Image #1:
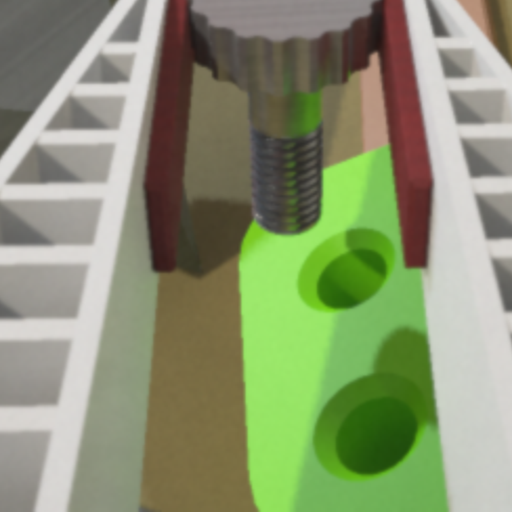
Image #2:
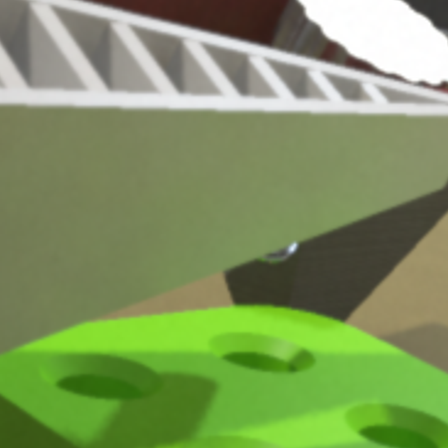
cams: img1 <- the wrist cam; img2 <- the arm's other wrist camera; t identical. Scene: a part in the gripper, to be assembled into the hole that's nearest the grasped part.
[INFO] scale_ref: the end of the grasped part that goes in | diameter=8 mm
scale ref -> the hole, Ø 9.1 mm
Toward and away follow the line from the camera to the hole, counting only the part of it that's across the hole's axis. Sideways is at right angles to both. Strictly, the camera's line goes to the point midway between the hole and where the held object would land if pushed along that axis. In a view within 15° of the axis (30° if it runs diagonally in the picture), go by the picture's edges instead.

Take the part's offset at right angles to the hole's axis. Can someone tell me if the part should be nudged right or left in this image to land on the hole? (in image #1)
It should be nudged right.

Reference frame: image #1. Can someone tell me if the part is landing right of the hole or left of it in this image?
It's landing left of it.

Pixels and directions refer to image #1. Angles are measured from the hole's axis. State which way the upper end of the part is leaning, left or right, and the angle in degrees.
Right, 22 degrees

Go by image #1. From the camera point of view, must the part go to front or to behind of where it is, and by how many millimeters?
To behind, 1.7 mm

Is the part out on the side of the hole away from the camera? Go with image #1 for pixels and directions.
No
